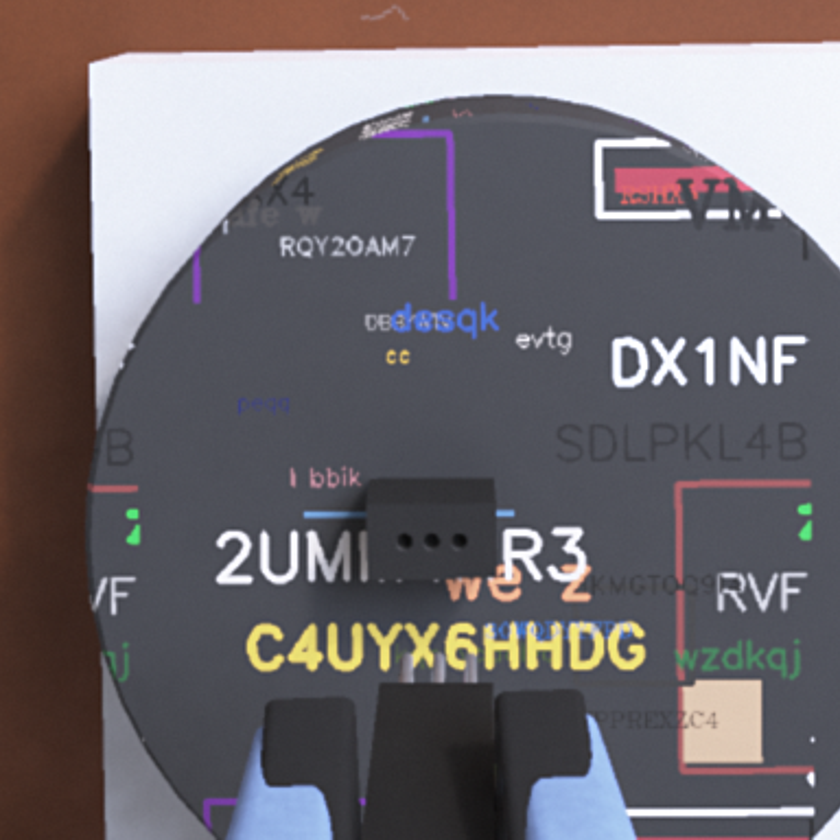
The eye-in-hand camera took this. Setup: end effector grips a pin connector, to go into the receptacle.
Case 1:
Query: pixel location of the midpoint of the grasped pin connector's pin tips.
[439, 658]

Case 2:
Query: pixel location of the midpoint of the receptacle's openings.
[431, 541]

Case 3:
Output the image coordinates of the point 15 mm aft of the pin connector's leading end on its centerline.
[433, 774]

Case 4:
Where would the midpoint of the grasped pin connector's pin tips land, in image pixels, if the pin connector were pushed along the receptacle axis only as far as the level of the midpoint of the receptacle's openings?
[439, 561]

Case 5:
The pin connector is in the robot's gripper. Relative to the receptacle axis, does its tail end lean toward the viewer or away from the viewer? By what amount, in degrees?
4.9° away

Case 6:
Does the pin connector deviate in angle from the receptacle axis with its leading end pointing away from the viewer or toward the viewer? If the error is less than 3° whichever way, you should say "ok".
Toward

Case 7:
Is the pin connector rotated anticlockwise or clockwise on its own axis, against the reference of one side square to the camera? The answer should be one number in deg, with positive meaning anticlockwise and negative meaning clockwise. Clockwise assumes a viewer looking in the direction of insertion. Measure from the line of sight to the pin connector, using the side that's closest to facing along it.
4.7

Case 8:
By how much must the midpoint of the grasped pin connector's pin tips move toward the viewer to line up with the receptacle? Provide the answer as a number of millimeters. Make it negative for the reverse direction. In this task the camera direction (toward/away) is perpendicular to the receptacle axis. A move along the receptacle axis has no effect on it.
1.9

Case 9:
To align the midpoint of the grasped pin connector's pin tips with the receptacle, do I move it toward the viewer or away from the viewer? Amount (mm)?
1.9 mm toward
